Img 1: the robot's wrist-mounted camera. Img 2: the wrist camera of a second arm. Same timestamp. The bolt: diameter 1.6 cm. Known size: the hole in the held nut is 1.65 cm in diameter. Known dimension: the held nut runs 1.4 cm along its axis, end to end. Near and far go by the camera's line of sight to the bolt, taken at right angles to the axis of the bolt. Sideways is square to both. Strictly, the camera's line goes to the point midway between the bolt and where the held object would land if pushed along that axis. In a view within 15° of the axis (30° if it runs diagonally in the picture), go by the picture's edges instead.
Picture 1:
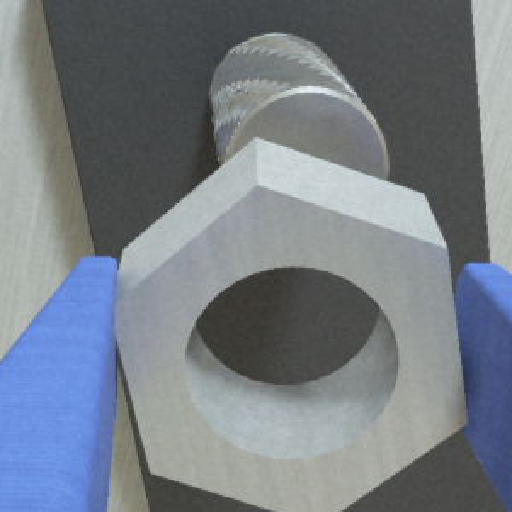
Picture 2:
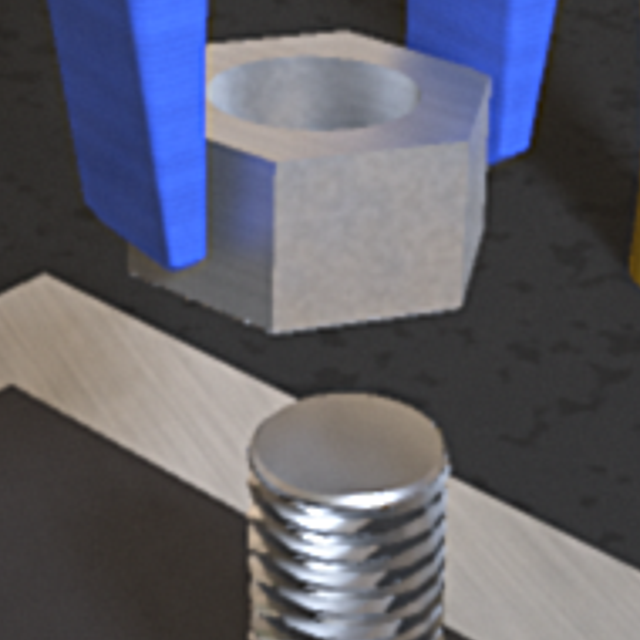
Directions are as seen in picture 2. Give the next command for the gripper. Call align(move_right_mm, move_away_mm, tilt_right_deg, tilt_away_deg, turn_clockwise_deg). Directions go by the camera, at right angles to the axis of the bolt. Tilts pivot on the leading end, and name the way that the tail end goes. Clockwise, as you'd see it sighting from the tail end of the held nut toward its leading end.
align(3.1, -8.4, -1, -4, 0)
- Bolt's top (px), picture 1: (306, 170)
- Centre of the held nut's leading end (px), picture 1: (285, 300)
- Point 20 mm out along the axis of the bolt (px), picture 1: (333, 232)
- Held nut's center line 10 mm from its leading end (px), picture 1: (289, 347)
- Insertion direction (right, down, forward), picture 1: [-0.01, -0.42, 0.91]
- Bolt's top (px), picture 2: (348, 443)
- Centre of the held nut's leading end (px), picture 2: (309, 253)
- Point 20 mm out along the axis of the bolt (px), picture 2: (350, 214)
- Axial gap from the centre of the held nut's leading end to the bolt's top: 12.2 mm
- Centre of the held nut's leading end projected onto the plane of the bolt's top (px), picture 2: (309, 385)
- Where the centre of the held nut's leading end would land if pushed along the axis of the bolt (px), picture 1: (274, 258)
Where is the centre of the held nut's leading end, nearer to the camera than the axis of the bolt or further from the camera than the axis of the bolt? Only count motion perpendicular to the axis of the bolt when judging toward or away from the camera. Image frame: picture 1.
Further
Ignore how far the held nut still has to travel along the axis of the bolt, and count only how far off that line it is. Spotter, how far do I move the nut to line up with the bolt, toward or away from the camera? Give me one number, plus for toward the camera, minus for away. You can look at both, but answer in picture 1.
+7.0 mm
